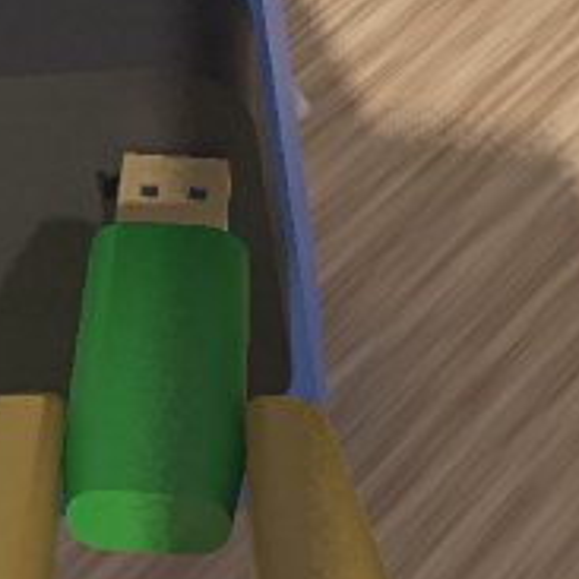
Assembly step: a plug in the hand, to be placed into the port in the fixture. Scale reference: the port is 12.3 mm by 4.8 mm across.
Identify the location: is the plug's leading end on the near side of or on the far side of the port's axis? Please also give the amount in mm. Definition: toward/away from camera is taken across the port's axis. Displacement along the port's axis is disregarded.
3 mm to the near side
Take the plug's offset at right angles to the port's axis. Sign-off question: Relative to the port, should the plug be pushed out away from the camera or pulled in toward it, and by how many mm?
Out away from the camera, 3 mm
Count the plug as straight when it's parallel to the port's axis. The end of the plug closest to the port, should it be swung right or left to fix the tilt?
It should be swung left.
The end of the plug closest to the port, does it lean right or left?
It leans right.
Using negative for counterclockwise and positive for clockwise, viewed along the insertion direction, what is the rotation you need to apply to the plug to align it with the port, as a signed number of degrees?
-8.3°
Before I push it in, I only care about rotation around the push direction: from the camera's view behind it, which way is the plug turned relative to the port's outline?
Clockwise
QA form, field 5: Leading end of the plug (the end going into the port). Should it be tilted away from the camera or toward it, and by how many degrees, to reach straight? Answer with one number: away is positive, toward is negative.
-7.1°
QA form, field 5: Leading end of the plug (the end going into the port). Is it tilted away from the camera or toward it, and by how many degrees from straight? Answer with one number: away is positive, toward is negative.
7.1°
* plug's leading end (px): [176, 170]
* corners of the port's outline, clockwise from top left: [94, 171], [201, 165], [206, 193], [101, 199]
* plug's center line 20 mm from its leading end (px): [164, 314]
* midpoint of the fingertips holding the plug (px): [154, 427]
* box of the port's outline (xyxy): [94, 165, 206, 199]
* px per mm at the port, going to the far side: 5.8
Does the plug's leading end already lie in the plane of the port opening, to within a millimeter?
yes
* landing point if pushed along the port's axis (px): [176, 166]
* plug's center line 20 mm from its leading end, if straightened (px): [170, 331]
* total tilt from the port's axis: 7.3°
